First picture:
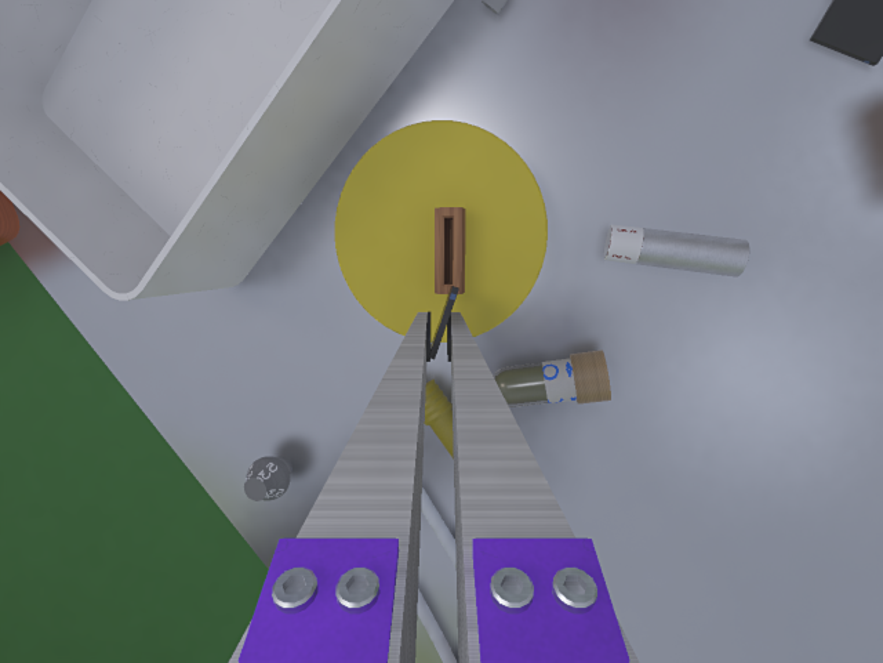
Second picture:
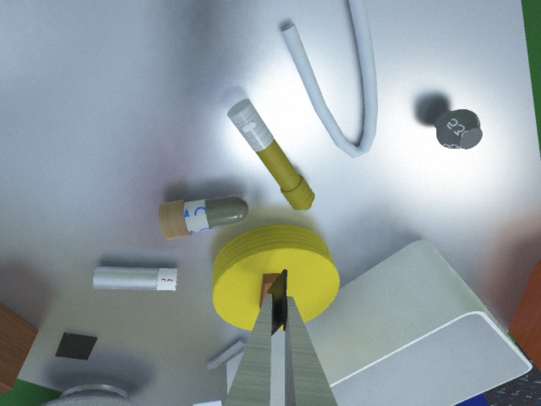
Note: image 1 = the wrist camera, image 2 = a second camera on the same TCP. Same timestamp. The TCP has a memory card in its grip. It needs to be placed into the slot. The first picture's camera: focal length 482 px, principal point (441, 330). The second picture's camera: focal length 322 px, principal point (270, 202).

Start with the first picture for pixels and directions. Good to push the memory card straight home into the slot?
Not yet. Swing the memory card's tail end 12° to the left and 4° toward the bottom of the picture, pivoting on its leading end. Turn it 18° anticlockwise, as seen from its tail end. Shift the memory card 0.8 mm to the right and 24.5 mm toward the top of the picture. Then guide it straight in.
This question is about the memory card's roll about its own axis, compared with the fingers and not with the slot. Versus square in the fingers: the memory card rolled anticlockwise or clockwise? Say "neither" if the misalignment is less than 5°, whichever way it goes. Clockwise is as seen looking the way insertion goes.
Clockwise
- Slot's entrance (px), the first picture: (448, 251)
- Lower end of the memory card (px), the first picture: (443, 316)
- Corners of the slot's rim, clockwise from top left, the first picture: (443, 217), (452, 217), (452, 284), (443, 284)
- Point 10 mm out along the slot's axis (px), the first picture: (442, 251)
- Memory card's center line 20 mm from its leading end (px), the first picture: (443, 320)
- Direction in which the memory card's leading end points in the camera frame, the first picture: [0.00, -0.09, 1.00]
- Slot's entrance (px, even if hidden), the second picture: (270, 299)
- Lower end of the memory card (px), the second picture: (276, 280)
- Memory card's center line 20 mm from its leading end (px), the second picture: (275, 310)
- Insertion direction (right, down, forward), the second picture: [-0.14, -0.60, 0.79]
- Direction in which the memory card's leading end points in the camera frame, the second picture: [0.07, -0.64, 0.76]
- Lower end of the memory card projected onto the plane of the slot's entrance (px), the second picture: (275, 274)
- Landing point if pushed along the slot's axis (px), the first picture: (445, 314)
